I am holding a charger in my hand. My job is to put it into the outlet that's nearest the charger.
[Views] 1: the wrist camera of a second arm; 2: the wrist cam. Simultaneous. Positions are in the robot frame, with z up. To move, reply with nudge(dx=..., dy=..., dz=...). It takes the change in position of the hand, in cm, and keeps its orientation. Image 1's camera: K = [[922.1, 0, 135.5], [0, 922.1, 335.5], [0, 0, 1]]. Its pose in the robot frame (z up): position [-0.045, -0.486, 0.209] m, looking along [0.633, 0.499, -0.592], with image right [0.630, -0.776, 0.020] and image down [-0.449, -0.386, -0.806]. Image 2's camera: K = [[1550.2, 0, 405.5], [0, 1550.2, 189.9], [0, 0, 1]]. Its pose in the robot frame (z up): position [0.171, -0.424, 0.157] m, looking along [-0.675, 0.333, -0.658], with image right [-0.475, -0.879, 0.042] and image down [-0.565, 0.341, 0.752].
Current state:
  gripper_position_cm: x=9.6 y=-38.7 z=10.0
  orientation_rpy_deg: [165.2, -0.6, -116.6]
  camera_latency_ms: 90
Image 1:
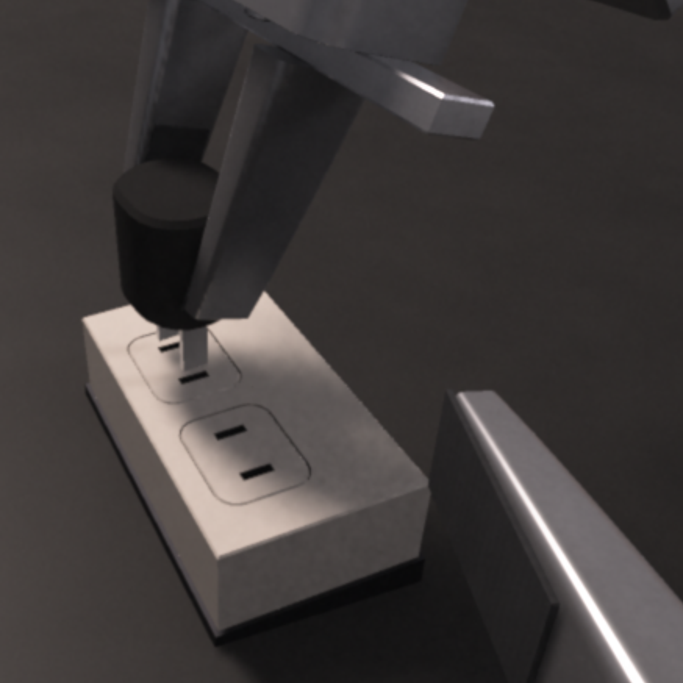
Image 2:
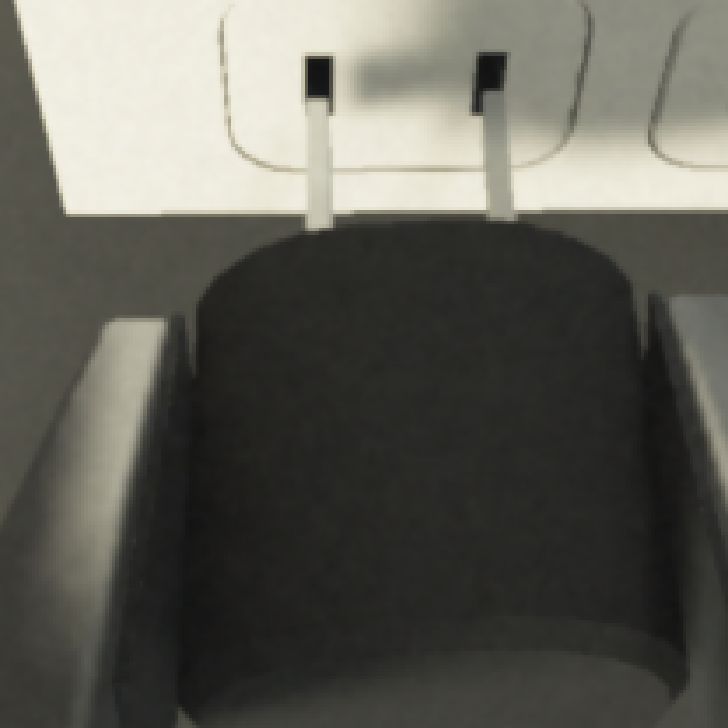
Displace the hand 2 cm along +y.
nudge(dx=0.0, dy=2.0, dz=0.0)
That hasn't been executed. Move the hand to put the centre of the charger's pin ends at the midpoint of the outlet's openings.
nudge(dx=0.0, dy=0.0, dz=-0.3)
